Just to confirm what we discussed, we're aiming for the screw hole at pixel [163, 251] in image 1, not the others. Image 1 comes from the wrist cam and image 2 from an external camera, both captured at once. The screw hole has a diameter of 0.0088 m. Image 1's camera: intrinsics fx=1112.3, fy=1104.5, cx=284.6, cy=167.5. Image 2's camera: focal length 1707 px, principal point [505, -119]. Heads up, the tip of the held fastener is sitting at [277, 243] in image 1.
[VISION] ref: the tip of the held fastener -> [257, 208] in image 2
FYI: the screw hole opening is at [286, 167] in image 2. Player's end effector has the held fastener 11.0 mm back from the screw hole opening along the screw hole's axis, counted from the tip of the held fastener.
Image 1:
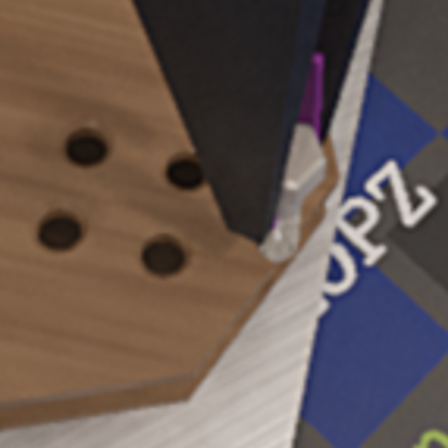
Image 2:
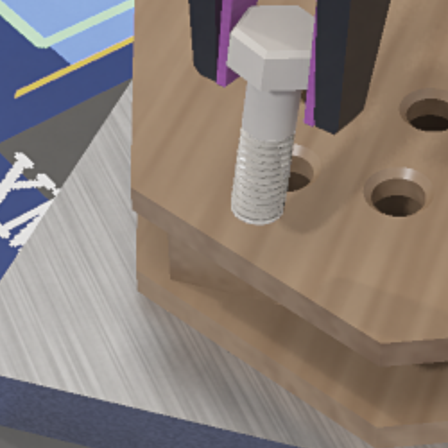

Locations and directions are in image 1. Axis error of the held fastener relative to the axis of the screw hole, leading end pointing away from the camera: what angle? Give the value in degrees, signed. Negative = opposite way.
-5.5

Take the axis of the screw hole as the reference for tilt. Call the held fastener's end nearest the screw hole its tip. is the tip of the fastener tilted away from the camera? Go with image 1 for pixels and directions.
no

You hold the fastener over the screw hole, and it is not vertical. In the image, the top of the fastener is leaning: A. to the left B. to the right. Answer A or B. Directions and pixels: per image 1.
A

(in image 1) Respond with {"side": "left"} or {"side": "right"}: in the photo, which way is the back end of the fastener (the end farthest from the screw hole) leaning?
{"side": "left"}

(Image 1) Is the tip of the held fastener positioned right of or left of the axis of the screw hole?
right

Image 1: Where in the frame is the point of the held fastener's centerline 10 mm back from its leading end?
[278, 217]

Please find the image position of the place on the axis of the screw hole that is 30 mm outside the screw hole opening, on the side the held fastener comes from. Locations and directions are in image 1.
[166, 188]

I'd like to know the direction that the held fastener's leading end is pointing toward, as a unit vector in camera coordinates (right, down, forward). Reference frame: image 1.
[-0.03, 0.53, 0.85]

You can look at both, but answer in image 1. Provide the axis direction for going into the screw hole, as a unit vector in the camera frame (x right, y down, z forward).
[-0.12, 0.43, 0.90]

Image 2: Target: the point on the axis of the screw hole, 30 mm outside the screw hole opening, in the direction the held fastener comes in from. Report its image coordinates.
[286, 19]

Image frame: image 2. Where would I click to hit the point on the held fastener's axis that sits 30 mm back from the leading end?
[281, 40]

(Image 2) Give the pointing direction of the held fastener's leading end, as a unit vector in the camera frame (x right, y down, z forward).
[-0.18, 0.87, 0.47]

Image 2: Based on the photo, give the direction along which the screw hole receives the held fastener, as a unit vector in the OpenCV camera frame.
[-0.07, 0.84, 0.54]

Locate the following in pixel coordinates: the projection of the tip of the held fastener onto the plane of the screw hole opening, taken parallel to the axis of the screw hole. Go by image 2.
[257, 262]

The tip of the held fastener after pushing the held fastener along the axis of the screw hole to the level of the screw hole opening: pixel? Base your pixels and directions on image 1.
[270, 264]
